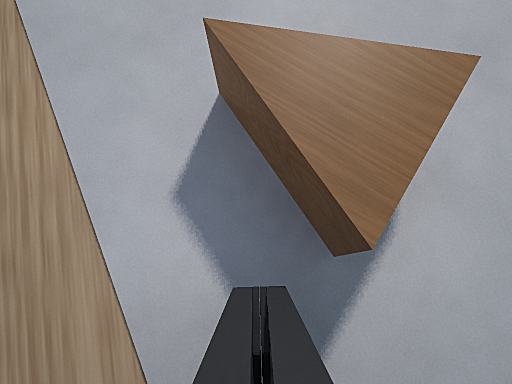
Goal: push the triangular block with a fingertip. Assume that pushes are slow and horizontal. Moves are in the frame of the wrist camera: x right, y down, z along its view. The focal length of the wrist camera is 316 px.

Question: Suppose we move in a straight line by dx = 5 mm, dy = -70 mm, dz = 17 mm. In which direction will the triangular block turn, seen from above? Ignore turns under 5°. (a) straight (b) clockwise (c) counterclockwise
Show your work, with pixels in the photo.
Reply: The push goes from (259, 302) to (270, 112).
In the photo, it goes mostly up.
The center of mass is at (332, 131). Projected to the push's height, it's at (326, 141).
The push's line passes left of the center of mass.
Pushing up, left of the center of mass, turns it clockwise.
Answer: b
